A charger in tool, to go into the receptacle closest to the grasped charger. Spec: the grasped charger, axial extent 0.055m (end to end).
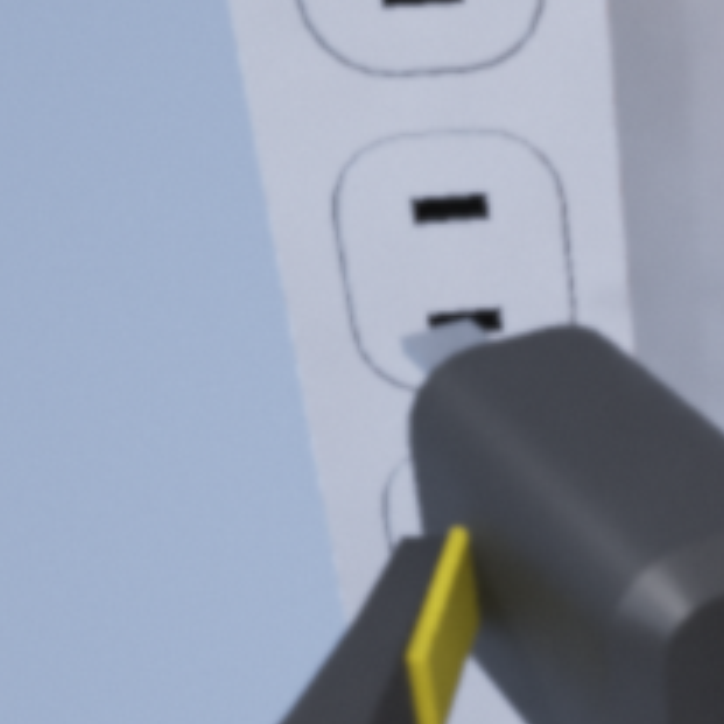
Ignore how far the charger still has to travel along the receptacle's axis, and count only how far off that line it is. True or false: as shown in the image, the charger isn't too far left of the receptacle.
False
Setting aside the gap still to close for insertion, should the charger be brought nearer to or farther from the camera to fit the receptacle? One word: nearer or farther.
farther
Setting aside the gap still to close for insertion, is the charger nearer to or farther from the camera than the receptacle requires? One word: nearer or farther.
nearer
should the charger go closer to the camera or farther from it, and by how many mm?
farther from the camera, 0.8 mm
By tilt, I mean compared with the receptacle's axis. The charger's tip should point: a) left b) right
b
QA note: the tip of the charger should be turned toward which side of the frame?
Right
